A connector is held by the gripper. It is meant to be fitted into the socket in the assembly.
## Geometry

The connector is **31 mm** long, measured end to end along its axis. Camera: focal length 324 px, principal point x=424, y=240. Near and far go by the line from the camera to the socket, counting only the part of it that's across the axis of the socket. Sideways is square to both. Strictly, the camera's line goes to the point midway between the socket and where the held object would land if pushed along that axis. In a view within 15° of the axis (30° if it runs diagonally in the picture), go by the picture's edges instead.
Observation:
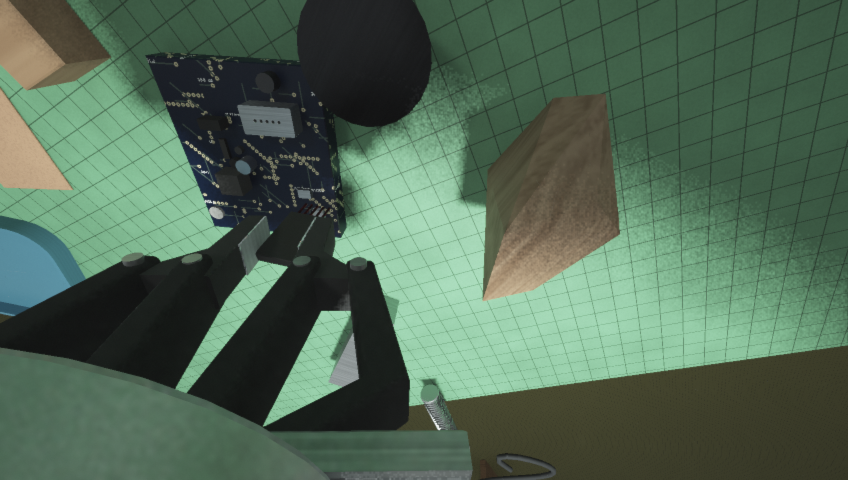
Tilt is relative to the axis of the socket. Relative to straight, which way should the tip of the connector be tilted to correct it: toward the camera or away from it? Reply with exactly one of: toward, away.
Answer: away
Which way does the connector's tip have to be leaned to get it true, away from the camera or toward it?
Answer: Away
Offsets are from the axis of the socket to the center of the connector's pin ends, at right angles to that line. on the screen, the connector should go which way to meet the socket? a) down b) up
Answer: b
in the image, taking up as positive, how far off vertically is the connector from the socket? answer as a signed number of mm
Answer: -36 mm
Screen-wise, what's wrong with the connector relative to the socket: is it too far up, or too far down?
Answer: It's too far down on the screen.
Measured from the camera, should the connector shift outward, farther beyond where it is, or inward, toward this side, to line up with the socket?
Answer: Outward
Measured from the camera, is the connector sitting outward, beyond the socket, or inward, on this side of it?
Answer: Inward
